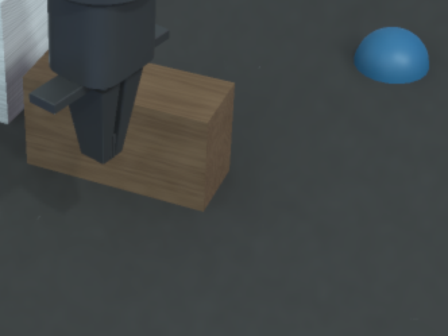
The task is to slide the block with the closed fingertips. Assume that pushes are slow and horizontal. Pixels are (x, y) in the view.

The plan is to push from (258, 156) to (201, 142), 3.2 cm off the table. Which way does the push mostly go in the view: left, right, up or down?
left

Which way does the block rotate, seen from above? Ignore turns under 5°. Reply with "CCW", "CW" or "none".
none
